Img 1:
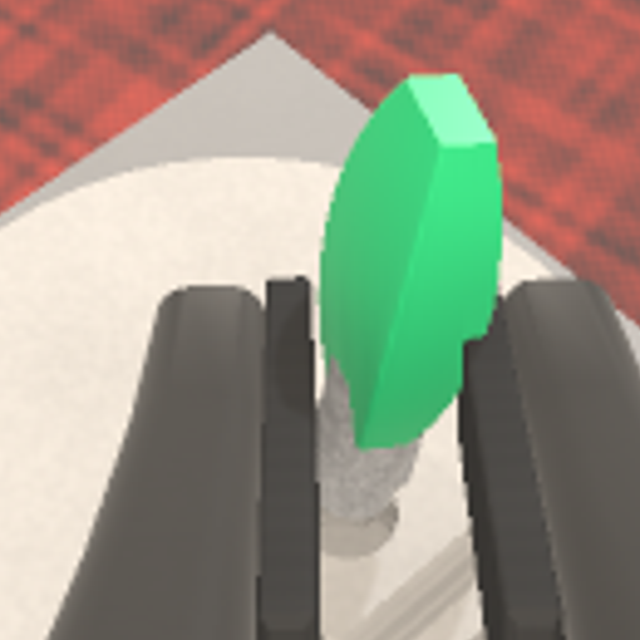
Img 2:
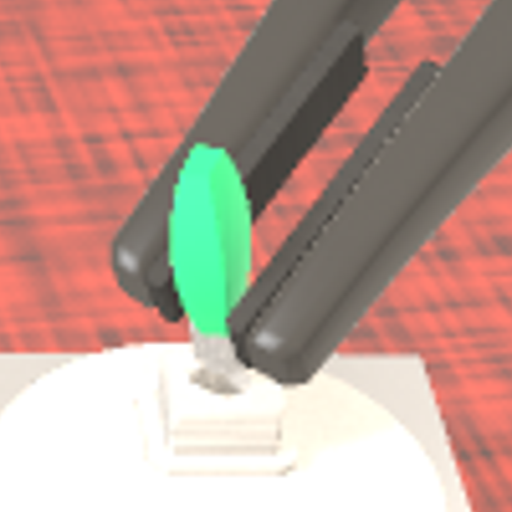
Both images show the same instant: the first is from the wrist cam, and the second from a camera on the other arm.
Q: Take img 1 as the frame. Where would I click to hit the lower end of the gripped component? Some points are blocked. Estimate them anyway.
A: [347, 482]
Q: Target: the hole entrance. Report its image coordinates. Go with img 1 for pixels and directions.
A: [345, 510]
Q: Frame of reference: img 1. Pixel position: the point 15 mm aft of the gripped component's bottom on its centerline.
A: [405, 270]
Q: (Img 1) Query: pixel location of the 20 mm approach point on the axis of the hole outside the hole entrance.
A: [358, 263]
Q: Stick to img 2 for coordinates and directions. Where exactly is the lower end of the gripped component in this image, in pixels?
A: [226, 359]
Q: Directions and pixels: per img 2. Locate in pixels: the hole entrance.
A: [223, 378]
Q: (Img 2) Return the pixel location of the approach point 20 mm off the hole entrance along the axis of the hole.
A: [248, 225]
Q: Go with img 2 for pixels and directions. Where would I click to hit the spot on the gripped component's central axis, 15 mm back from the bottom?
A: [212, 246]
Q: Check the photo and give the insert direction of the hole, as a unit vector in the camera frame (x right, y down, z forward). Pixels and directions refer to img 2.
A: [-0.01, 0.79, 0.62]
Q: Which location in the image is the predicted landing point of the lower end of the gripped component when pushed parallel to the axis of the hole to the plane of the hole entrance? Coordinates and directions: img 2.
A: [223, 378]
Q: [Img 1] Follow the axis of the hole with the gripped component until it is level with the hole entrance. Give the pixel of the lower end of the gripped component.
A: [345, 511]
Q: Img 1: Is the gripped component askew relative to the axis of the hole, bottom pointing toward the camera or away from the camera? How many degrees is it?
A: 8.5 deg toward
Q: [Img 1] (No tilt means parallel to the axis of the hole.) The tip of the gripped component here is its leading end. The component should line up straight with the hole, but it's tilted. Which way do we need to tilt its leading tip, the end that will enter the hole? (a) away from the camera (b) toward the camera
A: a
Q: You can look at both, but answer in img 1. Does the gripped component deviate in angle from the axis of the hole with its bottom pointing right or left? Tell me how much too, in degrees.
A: 9.1 deg left
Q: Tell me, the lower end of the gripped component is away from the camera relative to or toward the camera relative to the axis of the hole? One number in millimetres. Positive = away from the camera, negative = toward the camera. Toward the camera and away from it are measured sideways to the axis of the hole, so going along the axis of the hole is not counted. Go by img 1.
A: 0.0
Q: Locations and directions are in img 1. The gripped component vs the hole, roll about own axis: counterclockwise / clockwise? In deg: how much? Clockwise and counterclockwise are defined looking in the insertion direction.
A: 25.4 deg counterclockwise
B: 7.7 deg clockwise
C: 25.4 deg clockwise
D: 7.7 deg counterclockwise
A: C
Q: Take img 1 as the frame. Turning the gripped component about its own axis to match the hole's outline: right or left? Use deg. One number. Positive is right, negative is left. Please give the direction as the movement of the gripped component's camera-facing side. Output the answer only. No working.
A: +25.4
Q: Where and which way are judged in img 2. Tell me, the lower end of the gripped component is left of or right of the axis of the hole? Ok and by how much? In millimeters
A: 0.0 mm
